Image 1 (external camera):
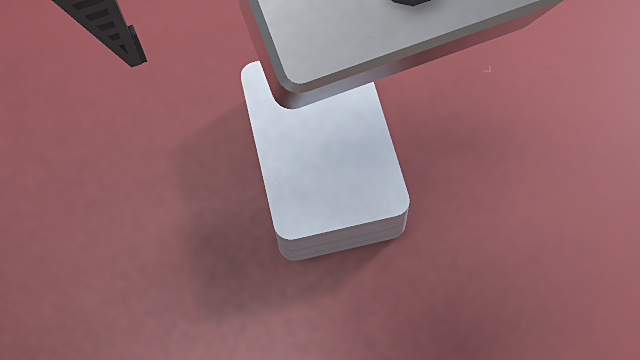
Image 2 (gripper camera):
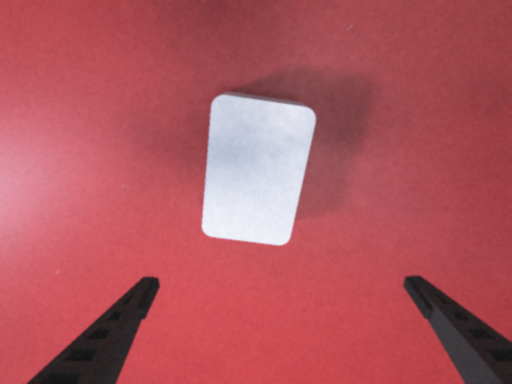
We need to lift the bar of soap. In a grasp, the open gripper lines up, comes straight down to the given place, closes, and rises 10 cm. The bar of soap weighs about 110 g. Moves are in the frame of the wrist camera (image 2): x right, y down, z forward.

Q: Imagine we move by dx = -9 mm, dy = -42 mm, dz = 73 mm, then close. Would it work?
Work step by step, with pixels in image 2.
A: Open fingertips: (184, 180) and (330, 179)
Their height above the table: 16 mm
Way in: clear.
The fingers overlap it by 11 mm from their tips.
Width at the pads: 58 mm
Once gripped, the pads press on it about 10° from head-on.
Weight: about 110 g
Center of mass: (254, 170), 5 mm horizontally from the middle of where it's gripped
The pads can hold that.
Answer: Yes.

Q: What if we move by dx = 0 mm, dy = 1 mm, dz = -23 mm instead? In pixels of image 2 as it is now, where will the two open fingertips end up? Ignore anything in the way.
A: (133, 307) and (443, 306)

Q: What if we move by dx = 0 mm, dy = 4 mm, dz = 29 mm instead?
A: (179, 271) and (372, 270)

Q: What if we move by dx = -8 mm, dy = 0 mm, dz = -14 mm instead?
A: (122, 294) and (402, 293)

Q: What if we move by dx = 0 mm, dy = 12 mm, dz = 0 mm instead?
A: (159, 313) and (403, 312)

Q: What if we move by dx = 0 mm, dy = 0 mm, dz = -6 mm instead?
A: (154, 286) and (412, 285)

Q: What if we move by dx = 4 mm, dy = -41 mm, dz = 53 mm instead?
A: (198, 181) and (361, 179)

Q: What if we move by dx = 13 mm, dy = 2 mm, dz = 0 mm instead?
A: (192, 286) and (437, 285)
